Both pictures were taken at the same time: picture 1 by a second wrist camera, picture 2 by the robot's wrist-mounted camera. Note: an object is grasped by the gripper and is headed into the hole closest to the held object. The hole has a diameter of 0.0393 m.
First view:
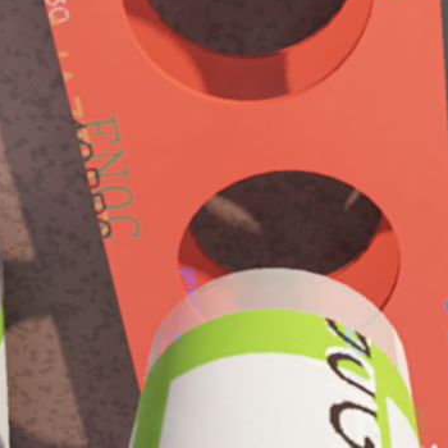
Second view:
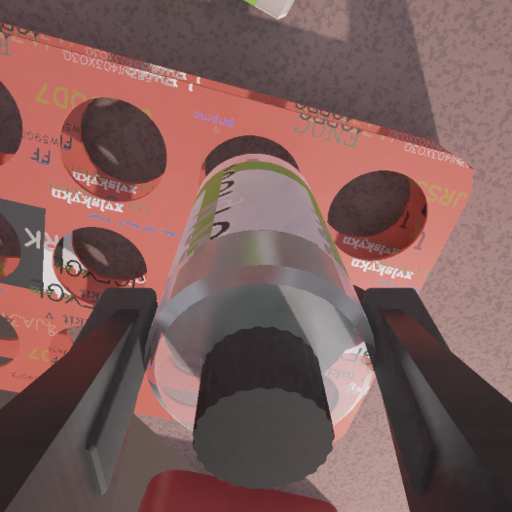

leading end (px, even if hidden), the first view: x=277, y=365
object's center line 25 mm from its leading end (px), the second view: x=256, y=245
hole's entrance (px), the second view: x=250, y=186
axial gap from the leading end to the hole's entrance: 26 mm
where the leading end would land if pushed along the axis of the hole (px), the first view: x=273, y=261
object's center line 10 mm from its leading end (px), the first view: x=275, y=416
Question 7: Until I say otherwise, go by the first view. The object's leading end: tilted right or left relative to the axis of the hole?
right
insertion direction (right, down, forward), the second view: [0.00, -0.43, 0.90]
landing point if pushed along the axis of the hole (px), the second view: x=255, y=181
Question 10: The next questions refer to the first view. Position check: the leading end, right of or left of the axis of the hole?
left
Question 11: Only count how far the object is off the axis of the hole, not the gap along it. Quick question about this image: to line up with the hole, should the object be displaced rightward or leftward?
It should be displaced rightward.
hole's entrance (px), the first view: x=288, y=266
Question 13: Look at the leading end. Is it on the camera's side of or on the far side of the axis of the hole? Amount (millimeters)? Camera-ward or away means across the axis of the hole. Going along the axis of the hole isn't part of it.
1 mm to the camera's side
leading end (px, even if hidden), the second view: x=254, y=210
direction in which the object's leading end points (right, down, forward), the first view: [0.06, -0.39, 0.92]
